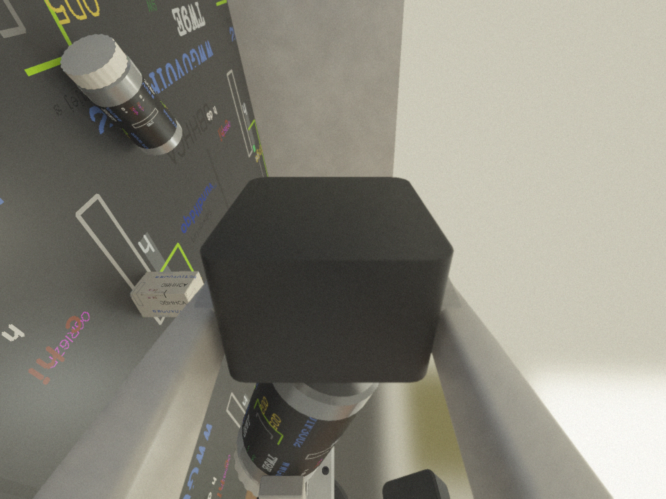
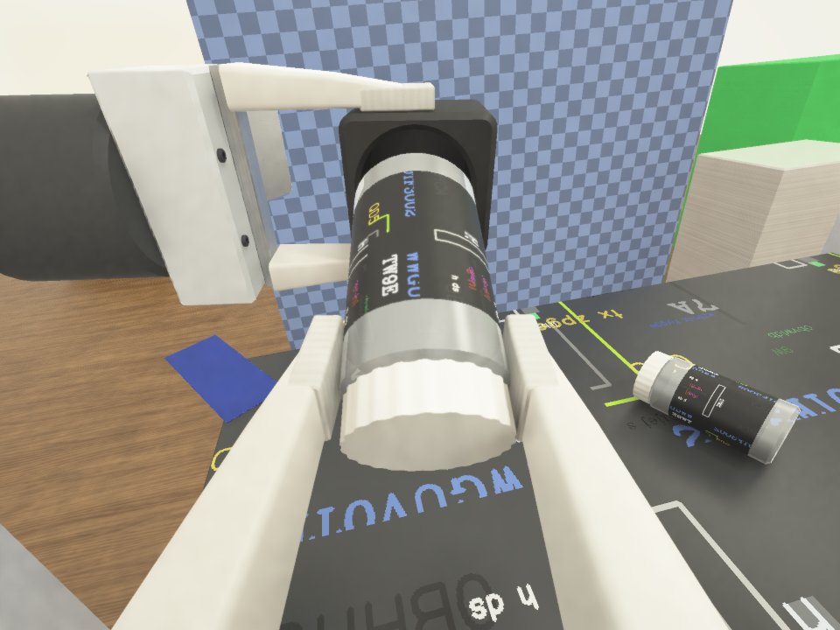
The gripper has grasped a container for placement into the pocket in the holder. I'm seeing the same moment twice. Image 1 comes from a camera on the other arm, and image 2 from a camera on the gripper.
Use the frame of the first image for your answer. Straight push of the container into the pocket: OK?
No. Tilt the container's tail end 20° to the right and 4° nearer to the camera, pivoting on its leading end. Then push it straight in.

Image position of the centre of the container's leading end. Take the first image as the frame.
(331, 347)

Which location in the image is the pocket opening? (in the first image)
(332, 318)

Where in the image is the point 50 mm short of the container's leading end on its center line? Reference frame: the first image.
(295, 413)

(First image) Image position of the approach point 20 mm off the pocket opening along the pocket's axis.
(332, 356)

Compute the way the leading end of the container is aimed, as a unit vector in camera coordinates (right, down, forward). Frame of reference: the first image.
[0.34, -0.78, -0.52]

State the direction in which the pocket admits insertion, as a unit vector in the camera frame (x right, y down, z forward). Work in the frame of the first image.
[0.00, -0.87, -0.50]

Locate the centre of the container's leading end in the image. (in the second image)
(414, 204)

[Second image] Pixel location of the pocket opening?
(415, 191)

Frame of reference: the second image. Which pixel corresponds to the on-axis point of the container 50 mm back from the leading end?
(420, 311)

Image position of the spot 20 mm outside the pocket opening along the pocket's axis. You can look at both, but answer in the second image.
(414, 207)

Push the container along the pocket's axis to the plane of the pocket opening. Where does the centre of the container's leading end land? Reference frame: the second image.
(415, 192)

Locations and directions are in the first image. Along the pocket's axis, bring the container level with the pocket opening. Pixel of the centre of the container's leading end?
(331, 318)
